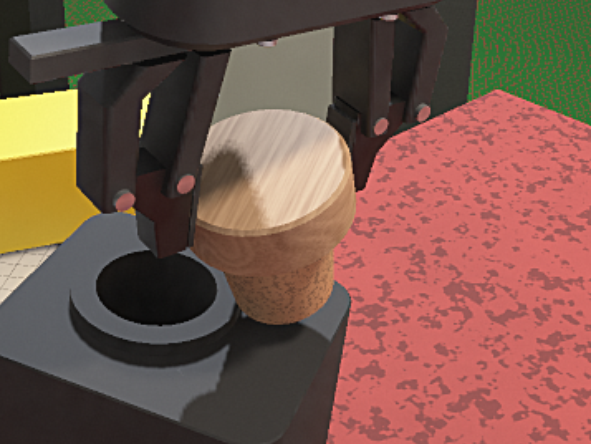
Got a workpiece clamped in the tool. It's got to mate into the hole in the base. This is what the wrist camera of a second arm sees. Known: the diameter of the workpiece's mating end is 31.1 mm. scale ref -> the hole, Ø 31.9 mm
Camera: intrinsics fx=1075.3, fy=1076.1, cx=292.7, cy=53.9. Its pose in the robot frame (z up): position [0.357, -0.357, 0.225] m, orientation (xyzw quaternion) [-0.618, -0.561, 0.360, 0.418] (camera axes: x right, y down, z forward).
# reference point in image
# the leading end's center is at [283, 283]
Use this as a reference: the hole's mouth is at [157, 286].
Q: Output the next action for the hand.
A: Swing the workpiece's rear end 14° right and 12° away from the camera, pivoting on its leading end. Shift the workpiece 0.033 m left and 0.002 m away from the camera. Then slide it straight in.
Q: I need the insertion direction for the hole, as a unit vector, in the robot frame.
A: [-0.05, -0.09, -0.99]
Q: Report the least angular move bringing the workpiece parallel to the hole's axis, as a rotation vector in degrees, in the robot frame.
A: [-15, -10, 2]
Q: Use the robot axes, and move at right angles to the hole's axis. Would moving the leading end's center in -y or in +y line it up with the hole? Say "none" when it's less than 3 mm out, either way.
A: -y
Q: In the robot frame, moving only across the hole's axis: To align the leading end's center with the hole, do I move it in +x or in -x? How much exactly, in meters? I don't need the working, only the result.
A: -x, 0.005 m
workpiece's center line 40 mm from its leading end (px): [261, 172]
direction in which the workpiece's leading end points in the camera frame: [0.13, 0.79, 0.60]
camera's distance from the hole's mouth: 29.2 cm
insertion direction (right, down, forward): [-0.12, 0.90, 0.42]
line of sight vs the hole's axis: 52°
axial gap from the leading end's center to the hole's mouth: 0.006 m
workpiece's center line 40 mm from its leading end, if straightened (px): [302, 152]
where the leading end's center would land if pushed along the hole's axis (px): [280, 302]
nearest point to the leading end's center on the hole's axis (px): [158, 267]
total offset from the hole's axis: 0.033 m
